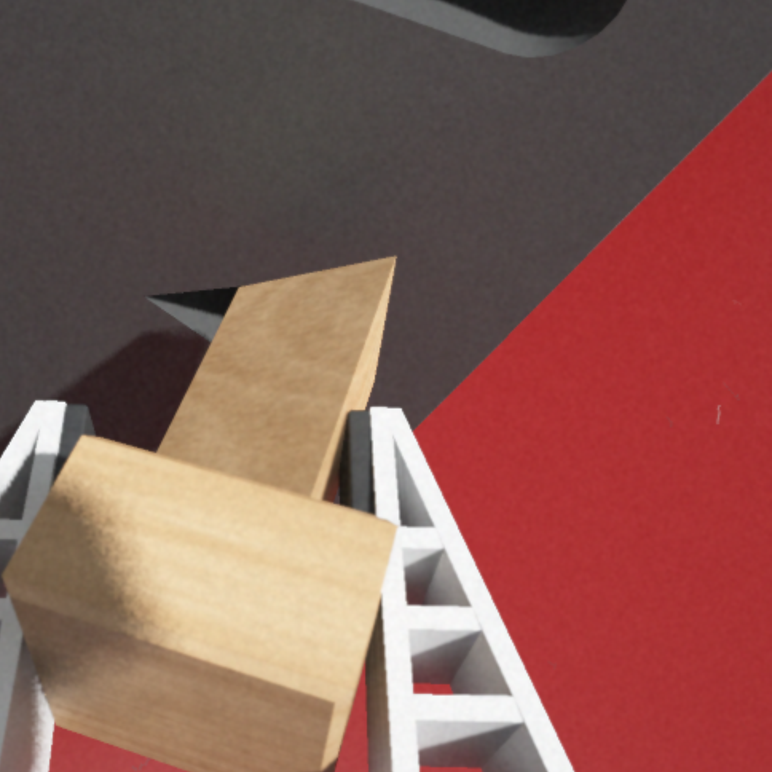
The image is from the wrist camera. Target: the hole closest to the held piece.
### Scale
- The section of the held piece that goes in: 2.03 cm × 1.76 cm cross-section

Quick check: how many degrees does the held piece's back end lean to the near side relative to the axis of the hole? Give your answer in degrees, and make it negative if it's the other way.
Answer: 8
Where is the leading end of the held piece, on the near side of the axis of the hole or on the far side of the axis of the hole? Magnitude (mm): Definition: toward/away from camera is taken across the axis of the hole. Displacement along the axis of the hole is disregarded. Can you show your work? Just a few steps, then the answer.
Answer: Tip at (336, 306), hole at (247, 320)
Gap along the axis ≈ 9.7 mm
Pushed straight in, it lands at (333, 243)
Its miss has a component of 74.9 px to the near side
Scale that way ≈ 5.0 px/mm
Offset = 74.9 / 5.0 = 15.0 mm
Answer: 15.0 mm to the near side
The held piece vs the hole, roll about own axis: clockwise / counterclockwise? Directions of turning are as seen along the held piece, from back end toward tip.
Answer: counterclockwise
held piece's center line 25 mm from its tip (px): (271, 471)
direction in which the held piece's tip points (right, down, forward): [0.31, -0.72, 0.62]
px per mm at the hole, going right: 7.4
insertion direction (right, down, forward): [0.00, -0.84, 0.54]
